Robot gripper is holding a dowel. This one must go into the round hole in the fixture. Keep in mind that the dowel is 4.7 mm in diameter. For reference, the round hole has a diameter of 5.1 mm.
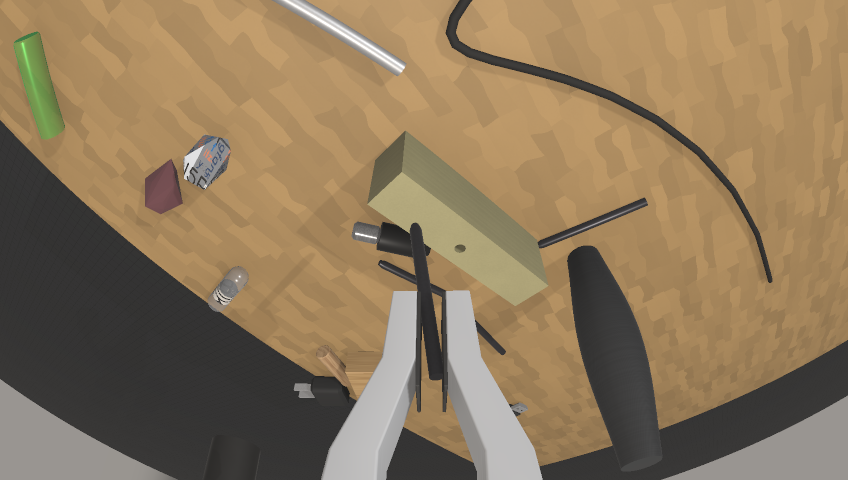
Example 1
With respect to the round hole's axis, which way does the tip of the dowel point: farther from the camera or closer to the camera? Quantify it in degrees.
3° closer

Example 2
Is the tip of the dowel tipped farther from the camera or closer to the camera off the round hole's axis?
Closer
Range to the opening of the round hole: 19.0 cm

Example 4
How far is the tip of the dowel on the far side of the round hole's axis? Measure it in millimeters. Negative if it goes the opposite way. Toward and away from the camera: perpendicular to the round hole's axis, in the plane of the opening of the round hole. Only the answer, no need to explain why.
-22.3

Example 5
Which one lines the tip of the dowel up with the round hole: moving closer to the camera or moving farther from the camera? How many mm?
22.3 mm farther
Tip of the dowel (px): (414, 225)
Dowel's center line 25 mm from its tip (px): (422, 274)

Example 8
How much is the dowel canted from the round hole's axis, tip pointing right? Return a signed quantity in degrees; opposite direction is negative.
-7

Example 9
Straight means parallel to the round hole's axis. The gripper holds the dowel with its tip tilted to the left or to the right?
The tip is tilted to the left.
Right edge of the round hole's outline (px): (465, 248)
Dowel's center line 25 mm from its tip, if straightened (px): (413, 272)
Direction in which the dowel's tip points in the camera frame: [-0.11, -0.71, 0.69]
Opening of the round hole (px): (460, 248)
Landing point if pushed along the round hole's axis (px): (415, 210)
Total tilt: 7°
